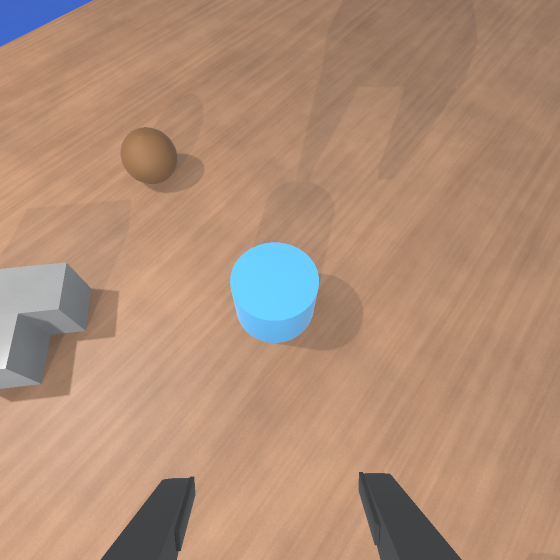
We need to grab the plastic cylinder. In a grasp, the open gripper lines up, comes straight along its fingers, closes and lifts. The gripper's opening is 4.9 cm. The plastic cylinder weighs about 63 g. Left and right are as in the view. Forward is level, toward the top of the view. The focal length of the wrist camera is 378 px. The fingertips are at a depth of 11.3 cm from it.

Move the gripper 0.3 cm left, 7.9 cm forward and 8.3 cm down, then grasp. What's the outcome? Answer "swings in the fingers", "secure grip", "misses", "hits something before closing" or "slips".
slips

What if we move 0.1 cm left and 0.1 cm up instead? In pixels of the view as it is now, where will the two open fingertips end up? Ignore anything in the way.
(192, 485) and (356, 480)

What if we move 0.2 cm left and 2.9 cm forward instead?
(199, 387) and (345, 384)

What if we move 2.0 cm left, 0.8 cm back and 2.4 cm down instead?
(147, 510) and (289, 506)
